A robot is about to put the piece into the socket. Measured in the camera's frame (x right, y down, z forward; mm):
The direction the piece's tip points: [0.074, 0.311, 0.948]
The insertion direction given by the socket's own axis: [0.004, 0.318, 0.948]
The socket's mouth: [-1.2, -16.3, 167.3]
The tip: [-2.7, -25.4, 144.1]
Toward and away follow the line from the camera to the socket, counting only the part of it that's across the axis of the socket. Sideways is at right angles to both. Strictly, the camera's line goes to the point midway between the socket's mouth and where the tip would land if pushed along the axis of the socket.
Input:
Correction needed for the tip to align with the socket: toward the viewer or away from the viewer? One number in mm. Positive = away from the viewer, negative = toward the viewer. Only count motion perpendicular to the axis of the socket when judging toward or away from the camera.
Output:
-1.3
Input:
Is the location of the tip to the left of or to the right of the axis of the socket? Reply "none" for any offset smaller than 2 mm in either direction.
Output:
none
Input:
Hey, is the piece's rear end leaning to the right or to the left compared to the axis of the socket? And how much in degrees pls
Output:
left, 4.0°
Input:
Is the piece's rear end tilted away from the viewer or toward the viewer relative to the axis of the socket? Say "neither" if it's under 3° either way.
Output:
neither
